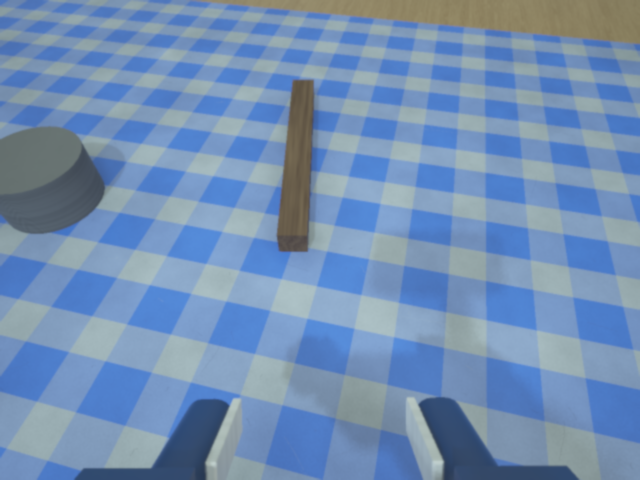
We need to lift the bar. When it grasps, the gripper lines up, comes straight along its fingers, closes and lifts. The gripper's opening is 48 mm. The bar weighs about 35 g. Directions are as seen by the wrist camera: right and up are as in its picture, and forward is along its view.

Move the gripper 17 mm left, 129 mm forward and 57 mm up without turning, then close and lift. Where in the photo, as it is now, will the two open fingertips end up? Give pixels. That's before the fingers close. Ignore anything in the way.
(253, 231) and (333, 230)

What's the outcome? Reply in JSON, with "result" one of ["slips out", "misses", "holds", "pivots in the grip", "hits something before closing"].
{"result": "misses"}
